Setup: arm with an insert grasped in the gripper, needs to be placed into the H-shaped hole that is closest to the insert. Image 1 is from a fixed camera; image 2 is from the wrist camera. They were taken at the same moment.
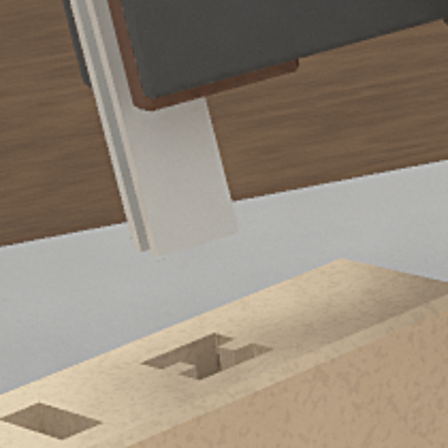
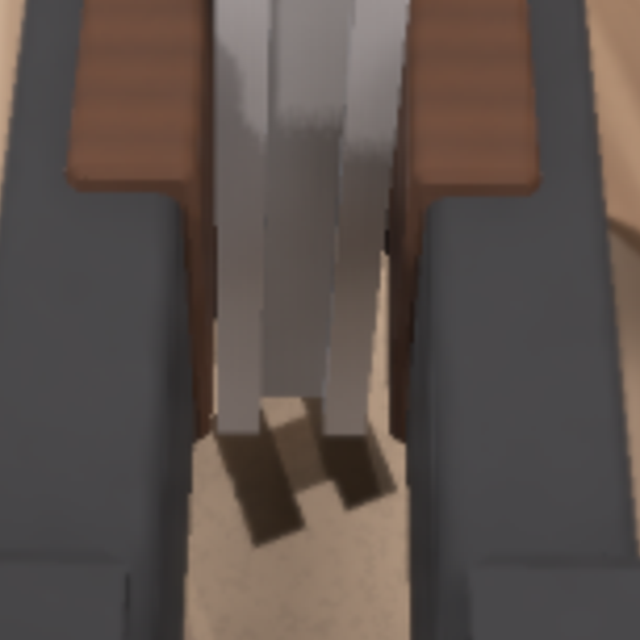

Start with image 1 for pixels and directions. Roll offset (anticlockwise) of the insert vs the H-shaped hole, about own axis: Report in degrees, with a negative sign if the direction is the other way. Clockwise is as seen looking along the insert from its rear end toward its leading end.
-19.9
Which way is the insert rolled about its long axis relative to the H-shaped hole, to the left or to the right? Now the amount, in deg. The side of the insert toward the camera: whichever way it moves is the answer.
Left, 19.9°
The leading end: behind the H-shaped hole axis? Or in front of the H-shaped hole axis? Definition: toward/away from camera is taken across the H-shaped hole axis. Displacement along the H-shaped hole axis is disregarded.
Behind
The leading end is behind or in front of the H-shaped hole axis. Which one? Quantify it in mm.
Behind, 1.2 mm
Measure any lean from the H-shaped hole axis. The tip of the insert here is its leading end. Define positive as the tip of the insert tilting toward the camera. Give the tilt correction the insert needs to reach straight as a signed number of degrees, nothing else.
-8.3
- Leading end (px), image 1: (186,241)
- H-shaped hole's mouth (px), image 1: (207,356)
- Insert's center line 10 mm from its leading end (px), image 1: (163,149)
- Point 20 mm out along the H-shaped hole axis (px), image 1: (178,174)
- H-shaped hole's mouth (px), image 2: (301,453)
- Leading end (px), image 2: (292,369)
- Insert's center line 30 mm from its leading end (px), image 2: (306,72)
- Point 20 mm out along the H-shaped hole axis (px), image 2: (254,310)
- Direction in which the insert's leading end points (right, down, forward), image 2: [-0.04, 0.64, 0.76]
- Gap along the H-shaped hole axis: 12.4 mm
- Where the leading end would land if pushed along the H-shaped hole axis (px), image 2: (319,454)
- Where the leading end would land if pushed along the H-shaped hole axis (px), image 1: (204,352)
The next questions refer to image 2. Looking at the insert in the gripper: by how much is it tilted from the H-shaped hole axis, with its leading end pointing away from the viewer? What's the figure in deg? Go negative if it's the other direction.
-0.1
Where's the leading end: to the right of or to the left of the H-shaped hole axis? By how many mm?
Right, 1.1 mm
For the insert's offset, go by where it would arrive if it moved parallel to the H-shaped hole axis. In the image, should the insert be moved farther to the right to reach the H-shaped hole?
No
